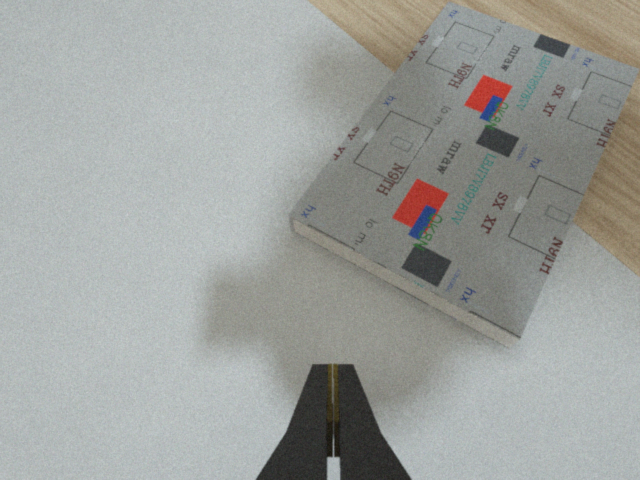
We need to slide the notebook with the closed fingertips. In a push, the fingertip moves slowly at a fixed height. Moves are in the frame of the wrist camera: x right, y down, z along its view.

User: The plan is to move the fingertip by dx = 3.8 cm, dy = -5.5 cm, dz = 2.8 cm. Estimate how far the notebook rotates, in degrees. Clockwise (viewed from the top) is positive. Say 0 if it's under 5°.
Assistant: 0

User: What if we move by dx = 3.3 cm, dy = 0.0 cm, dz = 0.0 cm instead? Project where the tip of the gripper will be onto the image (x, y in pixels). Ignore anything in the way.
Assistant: [441, 377]

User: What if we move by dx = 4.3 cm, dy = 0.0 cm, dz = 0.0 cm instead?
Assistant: [475, 378]

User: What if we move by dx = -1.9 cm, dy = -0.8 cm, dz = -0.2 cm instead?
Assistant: [270, 353]
